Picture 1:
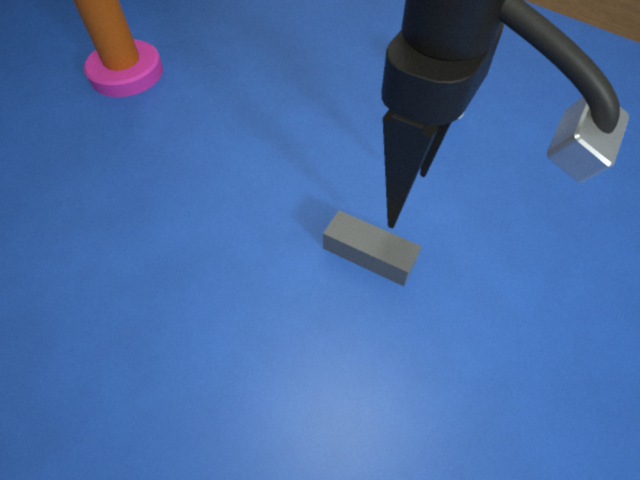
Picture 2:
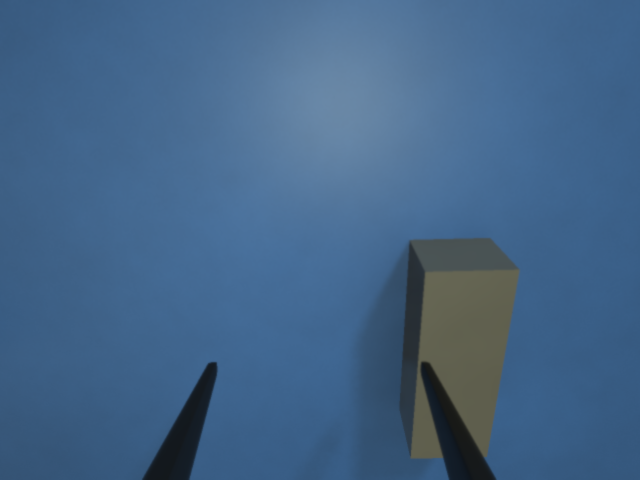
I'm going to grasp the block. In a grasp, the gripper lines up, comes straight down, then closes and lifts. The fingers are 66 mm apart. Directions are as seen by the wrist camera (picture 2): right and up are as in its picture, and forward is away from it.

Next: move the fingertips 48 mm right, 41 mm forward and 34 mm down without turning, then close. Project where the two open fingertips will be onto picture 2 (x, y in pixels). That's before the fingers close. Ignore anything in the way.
(355, 419) and (513, 419)

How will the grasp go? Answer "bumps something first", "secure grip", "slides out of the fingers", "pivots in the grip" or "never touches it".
secure grip

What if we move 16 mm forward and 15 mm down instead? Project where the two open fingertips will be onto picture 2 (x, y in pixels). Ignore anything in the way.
(227, 394) and (410, 394)

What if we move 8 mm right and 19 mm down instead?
(240, 424) and (444, 424)
